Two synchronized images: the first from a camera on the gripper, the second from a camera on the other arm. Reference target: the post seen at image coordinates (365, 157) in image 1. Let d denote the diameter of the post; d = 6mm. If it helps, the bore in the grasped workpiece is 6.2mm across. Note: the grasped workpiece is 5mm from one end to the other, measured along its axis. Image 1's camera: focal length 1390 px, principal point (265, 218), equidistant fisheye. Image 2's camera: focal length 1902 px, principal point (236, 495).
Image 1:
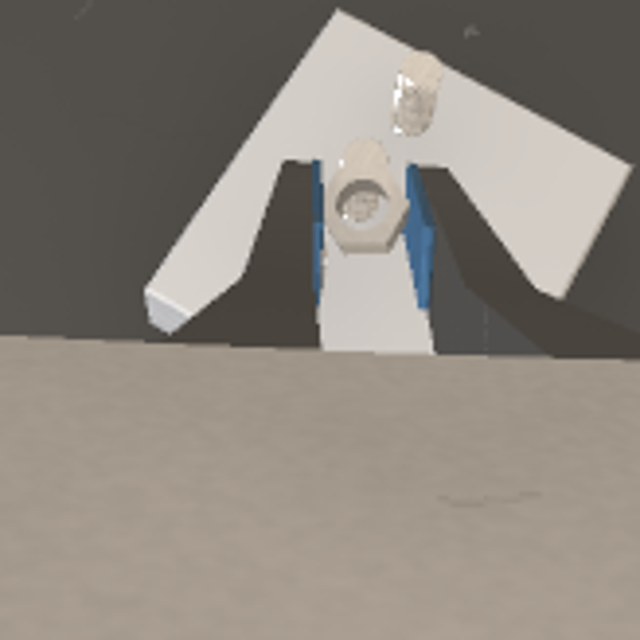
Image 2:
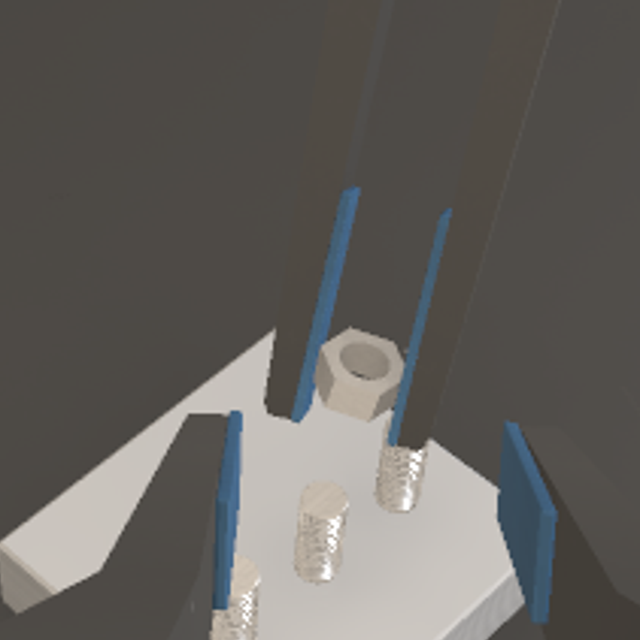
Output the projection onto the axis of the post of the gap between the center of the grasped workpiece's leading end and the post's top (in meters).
0.0074 m

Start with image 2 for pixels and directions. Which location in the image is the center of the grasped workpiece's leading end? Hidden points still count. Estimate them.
(353, 390)

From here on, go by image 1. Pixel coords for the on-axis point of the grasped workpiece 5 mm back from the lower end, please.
(362, 204)

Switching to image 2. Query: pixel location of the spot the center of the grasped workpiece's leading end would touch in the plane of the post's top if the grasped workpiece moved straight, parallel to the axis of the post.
(348, 427)

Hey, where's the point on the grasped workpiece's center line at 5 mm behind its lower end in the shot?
(364, 361)

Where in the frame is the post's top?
(324, 499)

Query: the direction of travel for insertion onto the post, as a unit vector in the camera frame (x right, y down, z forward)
[-0.03, 0.58, 0.81]

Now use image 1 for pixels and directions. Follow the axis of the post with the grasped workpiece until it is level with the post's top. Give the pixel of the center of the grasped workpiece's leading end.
(361, 239)

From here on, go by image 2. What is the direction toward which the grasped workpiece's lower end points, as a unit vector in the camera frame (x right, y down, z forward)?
[-0.23, 0.64, 0.73]

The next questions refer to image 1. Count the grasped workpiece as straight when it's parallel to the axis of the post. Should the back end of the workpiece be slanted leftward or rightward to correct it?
It should be slanted rightward.

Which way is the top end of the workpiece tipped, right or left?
It's tipped left.

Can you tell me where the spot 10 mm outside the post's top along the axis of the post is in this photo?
(371, 122)

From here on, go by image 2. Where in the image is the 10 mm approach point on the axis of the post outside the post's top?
(330, 449)

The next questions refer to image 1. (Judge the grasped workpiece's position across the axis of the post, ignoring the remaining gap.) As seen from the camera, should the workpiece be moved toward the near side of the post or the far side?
far

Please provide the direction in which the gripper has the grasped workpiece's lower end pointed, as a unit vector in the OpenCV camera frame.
[0.16, 0.27, 0.95]

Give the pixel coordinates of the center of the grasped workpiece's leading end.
(366, 216)

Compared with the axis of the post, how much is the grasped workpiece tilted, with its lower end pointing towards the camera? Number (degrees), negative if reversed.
-10

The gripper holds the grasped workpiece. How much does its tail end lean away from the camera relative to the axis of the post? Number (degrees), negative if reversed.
-10

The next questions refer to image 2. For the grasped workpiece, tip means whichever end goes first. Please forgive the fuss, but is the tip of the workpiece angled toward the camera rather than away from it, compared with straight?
Yes

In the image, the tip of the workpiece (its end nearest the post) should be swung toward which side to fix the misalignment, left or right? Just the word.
right

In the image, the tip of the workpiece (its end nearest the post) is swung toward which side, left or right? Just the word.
left
